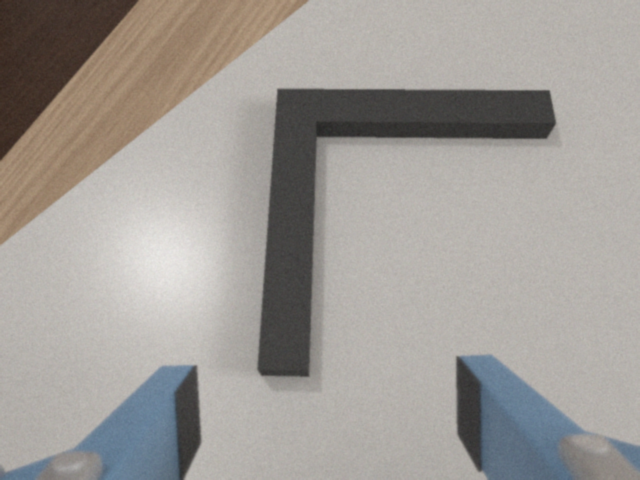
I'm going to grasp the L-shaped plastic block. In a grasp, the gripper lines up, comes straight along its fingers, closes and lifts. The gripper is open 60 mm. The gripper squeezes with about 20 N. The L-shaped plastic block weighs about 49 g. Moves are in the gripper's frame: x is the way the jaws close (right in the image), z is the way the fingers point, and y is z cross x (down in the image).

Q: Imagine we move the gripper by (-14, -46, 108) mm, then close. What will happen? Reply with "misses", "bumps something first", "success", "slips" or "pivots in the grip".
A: success

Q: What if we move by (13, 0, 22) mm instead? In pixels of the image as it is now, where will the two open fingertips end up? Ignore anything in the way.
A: (266, 371) and (485, 363)

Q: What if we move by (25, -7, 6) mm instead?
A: (305, 362) and (552, 353)

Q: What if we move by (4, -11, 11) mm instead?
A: (221, 343) and (459, 335)
